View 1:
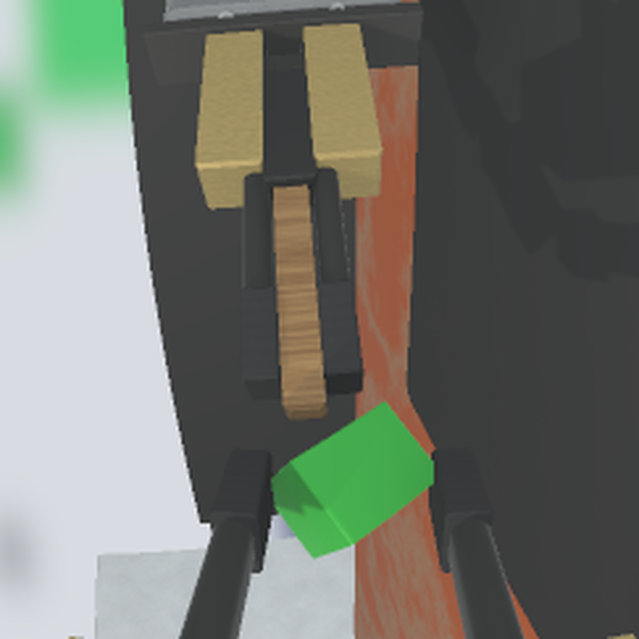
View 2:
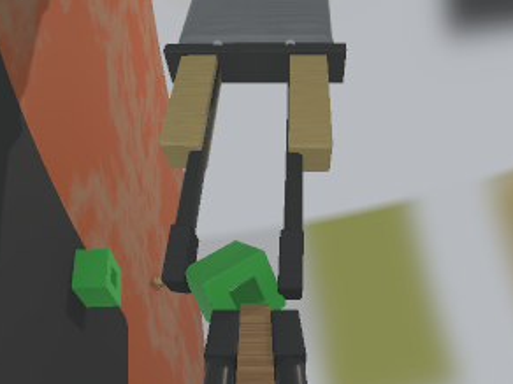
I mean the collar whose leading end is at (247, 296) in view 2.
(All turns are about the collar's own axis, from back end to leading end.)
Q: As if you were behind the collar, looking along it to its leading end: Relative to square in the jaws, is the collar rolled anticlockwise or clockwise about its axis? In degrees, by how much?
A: 24.6 degrees clockwise
